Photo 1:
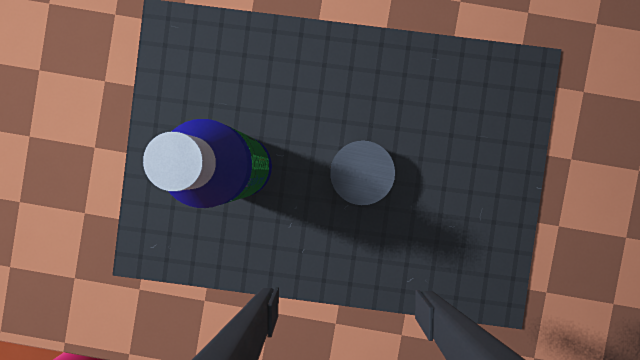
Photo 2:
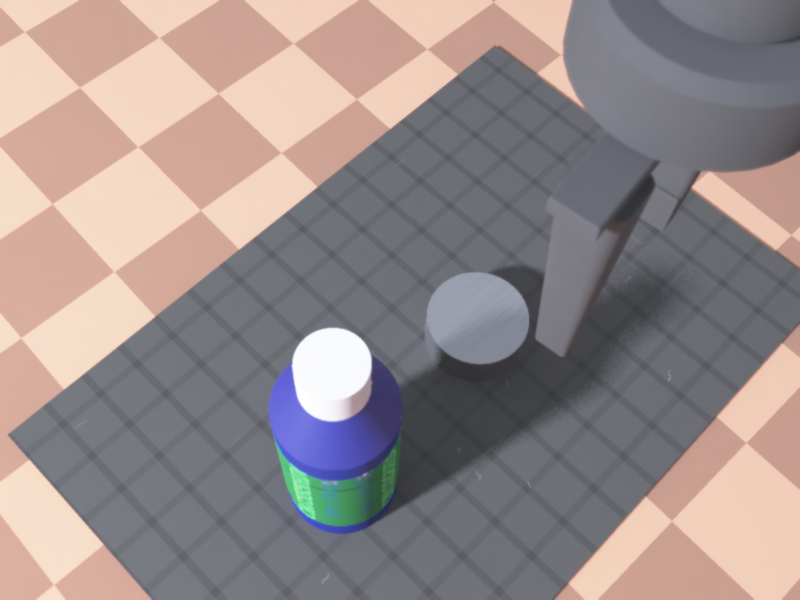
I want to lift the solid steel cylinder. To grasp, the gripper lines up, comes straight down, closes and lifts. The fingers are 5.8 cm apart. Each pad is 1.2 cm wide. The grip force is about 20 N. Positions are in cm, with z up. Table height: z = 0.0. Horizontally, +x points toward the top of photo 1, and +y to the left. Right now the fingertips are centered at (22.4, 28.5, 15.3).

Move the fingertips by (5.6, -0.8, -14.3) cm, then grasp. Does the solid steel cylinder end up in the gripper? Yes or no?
No

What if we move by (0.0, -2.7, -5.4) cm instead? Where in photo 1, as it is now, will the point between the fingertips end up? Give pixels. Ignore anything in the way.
(387, 268)

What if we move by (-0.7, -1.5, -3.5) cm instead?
(370, 290)

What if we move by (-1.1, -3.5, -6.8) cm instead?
(396, 280)

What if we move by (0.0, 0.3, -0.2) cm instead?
(338, 300)
